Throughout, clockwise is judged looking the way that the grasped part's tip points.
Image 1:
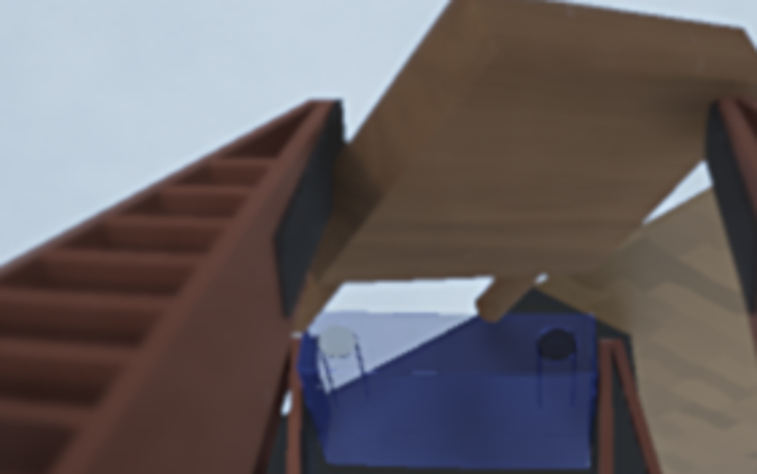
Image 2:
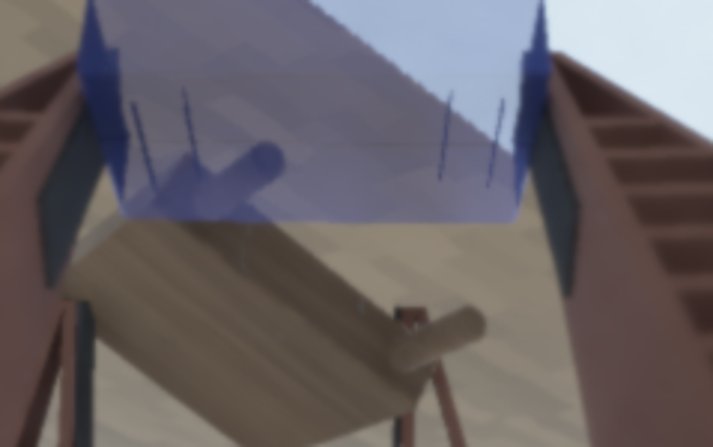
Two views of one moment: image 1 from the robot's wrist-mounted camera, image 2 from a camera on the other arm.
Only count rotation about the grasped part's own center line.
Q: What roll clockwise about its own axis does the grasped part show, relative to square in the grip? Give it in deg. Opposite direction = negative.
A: -27.1
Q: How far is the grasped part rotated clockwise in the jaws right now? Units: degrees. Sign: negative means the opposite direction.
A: -27.1
